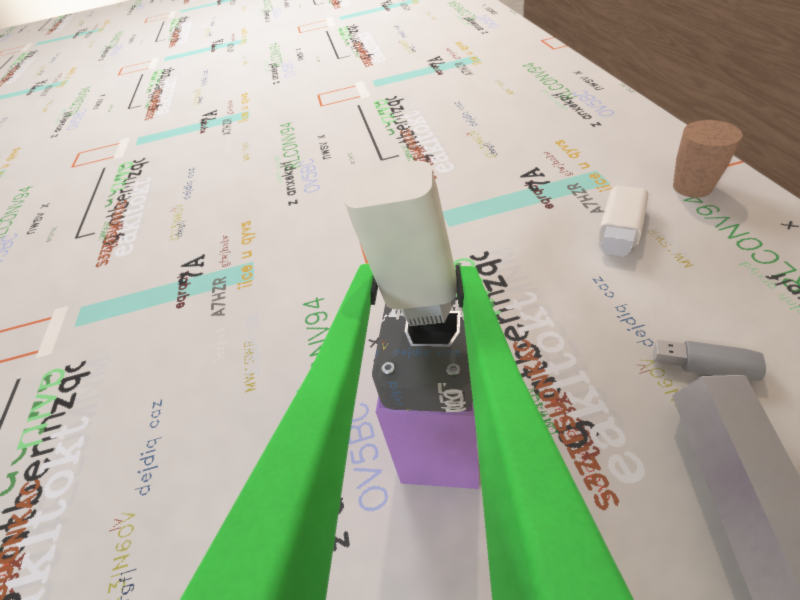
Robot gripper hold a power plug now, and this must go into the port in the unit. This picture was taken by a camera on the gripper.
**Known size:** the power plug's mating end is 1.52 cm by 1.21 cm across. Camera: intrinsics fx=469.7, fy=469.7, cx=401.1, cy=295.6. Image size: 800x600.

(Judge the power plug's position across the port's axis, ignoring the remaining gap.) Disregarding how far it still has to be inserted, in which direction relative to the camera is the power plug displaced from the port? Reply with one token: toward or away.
away
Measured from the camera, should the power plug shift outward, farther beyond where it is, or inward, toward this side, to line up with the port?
Inward
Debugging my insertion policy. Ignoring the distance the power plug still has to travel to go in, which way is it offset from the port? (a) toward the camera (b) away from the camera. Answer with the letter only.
b
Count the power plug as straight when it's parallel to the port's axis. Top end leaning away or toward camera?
toward
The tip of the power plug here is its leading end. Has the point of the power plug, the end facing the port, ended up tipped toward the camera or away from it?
Away from it
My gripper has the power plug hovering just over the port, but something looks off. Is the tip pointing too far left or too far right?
Too far right.
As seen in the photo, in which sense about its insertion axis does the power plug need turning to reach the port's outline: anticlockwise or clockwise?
clockwise
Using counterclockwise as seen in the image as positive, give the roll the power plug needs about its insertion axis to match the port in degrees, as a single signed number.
-4
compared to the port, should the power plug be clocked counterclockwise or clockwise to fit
clockwise
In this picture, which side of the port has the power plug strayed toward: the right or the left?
It has strayed toward the left.
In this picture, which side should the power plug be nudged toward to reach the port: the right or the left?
It should be nudged toward the right.
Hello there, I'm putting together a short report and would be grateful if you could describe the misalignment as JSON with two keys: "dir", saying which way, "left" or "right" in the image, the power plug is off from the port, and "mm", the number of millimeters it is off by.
{"dir": "left", "mm": 0.7}
